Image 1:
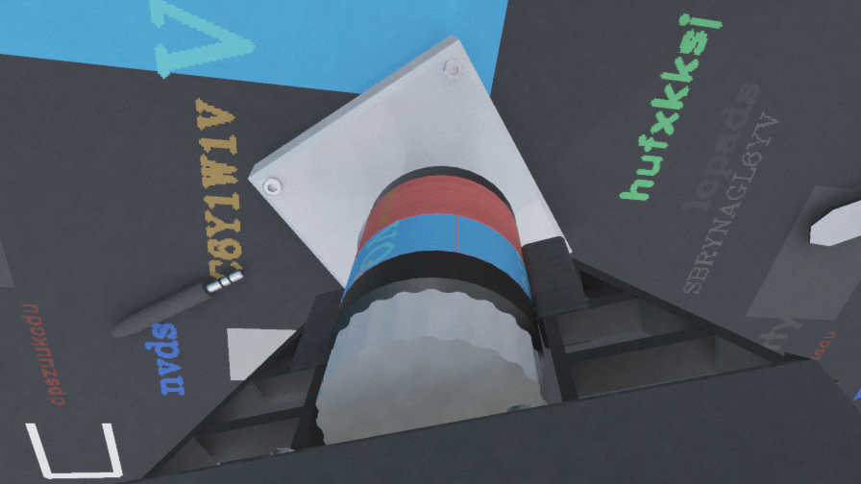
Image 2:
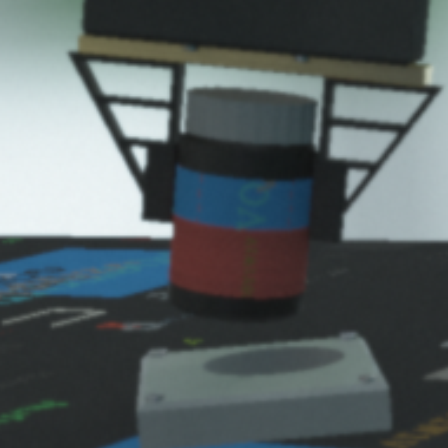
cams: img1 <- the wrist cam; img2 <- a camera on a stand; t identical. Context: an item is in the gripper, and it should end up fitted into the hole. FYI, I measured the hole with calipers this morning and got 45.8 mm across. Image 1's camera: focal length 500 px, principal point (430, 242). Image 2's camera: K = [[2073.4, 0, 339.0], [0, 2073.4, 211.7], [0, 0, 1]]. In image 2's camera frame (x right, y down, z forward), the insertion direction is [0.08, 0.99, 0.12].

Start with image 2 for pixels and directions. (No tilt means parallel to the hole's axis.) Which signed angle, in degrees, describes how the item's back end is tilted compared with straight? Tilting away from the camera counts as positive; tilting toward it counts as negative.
-3°

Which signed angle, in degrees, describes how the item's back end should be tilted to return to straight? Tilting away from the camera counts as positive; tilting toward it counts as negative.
+3°

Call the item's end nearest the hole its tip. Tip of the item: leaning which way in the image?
Left

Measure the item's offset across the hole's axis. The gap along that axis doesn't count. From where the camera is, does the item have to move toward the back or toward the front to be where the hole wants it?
back

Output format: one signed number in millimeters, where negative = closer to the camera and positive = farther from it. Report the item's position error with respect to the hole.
-13.6
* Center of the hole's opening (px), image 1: (425, 249)
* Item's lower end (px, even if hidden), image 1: (441, 232)
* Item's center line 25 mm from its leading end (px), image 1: (439, 283)
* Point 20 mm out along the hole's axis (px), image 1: (432, 282)
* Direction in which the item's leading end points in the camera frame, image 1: [0.05, -0.51, 0.86]
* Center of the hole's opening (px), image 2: (273, 360)
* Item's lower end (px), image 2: (234, 308)
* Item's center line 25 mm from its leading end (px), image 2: (241, 229)
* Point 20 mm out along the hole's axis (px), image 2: (268, 298)
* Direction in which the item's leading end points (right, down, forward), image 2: [-0.09, 0.98, 0.16]
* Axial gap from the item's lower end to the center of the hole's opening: 2.00 cm
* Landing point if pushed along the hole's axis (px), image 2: (240, 371)
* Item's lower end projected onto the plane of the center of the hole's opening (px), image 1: (433, 203)

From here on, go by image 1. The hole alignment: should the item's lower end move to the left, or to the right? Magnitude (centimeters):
0.64 cm left

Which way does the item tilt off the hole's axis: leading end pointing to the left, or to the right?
Right

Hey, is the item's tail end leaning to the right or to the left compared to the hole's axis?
Left
